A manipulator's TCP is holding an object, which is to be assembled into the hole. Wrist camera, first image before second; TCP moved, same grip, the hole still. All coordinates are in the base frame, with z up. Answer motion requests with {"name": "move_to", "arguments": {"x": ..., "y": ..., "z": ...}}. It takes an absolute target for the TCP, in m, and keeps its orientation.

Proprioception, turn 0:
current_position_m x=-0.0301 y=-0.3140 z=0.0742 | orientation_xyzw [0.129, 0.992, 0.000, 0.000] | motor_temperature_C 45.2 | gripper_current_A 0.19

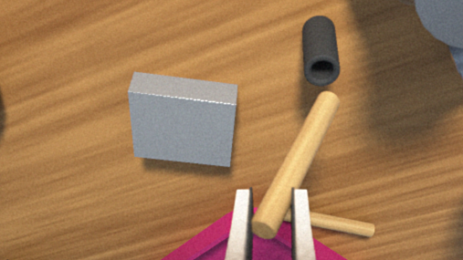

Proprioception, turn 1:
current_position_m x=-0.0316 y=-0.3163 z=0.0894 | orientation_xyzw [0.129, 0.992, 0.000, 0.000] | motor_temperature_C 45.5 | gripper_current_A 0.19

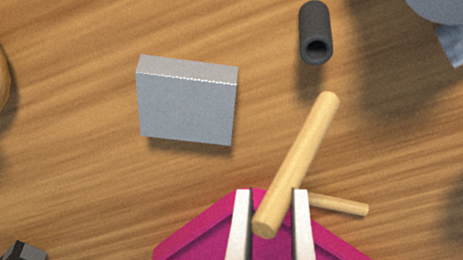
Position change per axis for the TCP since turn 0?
x=-0.0015 y=-0.0023 z=0.0152
